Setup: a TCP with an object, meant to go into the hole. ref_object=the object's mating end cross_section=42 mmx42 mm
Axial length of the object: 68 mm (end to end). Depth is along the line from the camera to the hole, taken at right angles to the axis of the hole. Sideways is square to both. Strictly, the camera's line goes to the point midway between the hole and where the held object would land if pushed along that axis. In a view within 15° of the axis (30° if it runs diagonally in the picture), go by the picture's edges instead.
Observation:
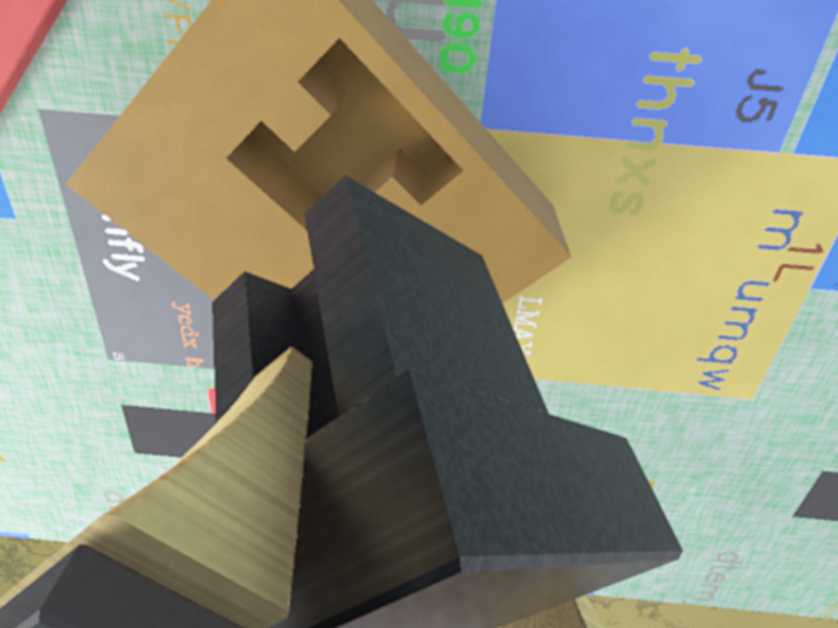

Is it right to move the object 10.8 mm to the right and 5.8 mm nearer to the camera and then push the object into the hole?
Not yet. That move goes the wrong way. Tilt the object's tail end 23.3 deg to the left and 12.7 deg nearer to the camera, pivoting on its tip. Move the object 10.8 mm to the left and 5.8 mm nearer to the camera. Then push it straight in.
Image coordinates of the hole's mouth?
(343,164)
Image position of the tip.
(351,273)
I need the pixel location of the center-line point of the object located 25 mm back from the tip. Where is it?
(374,373)
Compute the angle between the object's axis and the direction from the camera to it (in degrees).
52.0 deg
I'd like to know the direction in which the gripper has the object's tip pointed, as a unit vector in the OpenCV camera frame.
[-0.24, -0.75, 0.61]
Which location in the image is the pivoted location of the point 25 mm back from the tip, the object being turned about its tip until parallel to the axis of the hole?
(330,347)
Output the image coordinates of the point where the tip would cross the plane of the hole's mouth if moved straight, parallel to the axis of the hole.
(374,196)
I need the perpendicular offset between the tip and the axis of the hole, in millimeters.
12.3 mm
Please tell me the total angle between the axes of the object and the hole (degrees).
26.4 deg
